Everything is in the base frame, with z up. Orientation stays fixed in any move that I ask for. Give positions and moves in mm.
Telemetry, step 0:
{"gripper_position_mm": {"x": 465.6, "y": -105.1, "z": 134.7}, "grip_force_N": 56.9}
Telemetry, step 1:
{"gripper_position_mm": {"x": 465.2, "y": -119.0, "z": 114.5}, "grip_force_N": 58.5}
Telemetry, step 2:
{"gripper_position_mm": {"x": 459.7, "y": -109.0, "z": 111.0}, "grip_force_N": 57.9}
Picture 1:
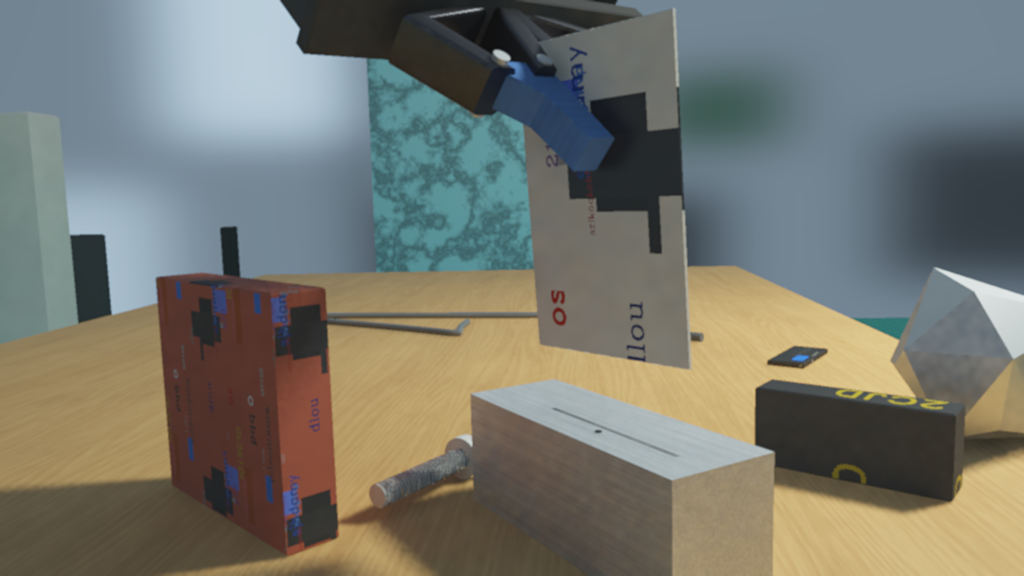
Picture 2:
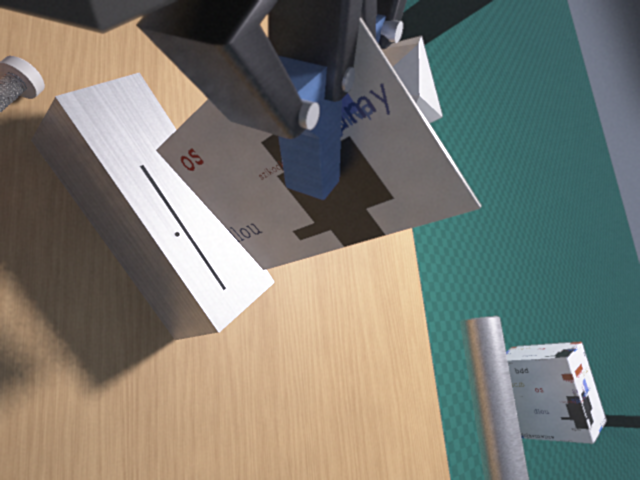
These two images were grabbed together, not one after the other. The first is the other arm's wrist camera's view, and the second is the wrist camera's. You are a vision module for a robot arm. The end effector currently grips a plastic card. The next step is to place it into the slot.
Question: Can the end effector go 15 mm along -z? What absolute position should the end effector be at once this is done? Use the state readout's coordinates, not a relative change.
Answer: {"x": 459.7, "y": -109.0, "z": 96.0}
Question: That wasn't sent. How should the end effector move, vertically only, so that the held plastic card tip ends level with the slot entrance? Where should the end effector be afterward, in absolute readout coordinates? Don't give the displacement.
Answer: {"x": 459.7, "y": -109.0, "z": 90.5}
